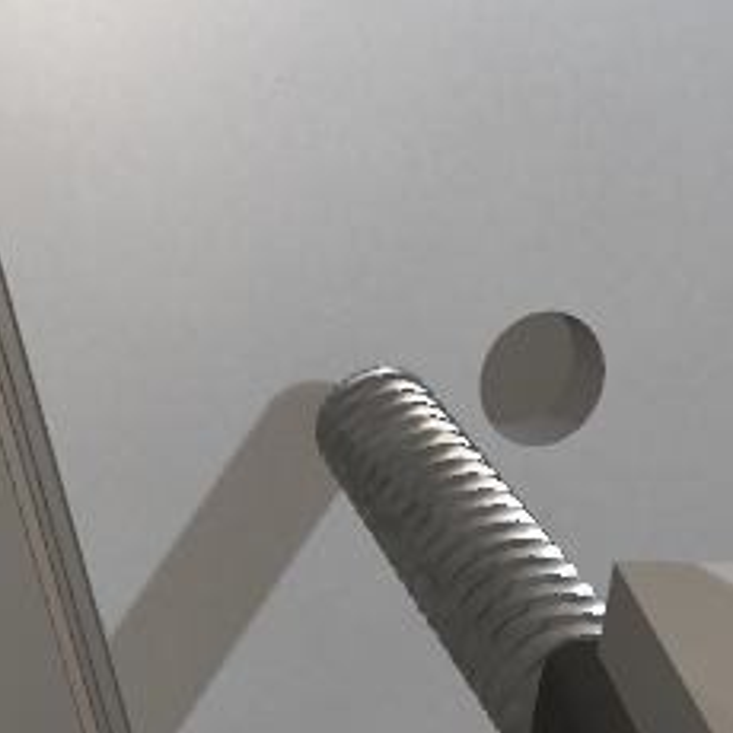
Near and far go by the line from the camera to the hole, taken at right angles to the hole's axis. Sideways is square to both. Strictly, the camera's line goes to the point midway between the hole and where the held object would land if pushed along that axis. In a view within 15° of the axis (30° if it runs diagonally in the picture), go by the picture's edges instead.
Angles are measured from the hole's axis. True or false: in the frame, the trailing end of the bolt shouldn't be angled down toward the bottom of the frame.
True

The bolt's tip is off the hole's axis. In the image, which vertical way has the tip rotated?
Up

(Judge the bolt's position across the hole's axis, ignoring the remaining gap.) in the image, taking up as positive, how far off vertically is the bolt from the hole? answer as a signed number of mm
-8.7 mm

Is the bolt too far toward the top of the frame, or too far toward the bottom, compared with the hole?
Too far toward the bottom

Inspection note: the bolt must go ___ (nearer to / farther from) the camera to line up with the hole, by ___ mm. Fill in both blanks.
Farther from, 11.3 mm

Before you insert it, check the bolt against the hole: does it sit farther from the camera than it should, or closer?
Closer

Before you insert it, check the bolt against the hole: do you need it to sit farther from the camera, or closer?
Farther
